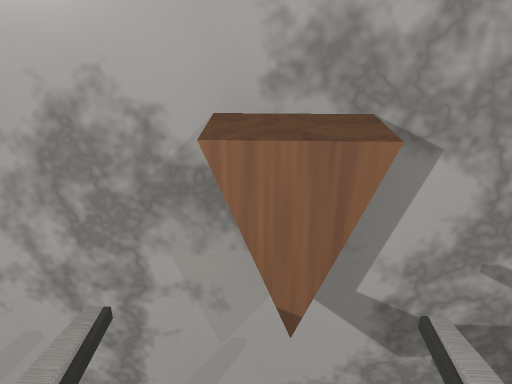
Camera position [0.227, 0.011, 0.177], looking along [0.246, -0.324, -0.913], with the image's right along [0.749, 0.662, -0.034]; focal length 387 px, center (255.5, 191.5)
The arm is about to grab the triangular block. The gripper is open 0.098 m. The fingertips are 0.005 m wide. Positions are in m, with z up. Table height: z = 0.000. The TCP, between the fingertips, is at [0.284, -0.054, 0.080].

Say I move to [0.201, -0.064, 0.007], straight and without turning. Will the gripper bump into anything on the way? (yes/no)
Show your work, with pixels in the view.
Path of the gripper's tip: [263, 316] to [113, 115]
Height above the table: 0.080 m to 0.007 m
After 0.056 m, a finger hits the triangular block at [308, 206].
Answer: yes

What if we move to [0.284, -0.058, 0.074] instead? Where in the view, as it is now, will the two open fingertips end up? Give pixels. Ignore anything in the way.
[114, 304] and [404, 313]

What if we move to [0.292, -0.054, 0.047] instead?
[159, 265] and [402, 272]

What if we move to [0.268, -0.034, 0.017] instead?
[160, 168] and [382, 172]

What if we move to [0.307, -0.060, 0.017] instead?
[193, 255] and [394, 260]

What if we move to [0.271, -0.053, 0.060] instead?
[105, 251] and [378, 258]

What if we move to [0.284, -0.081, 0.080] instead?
[71, 355] and [356, 365]
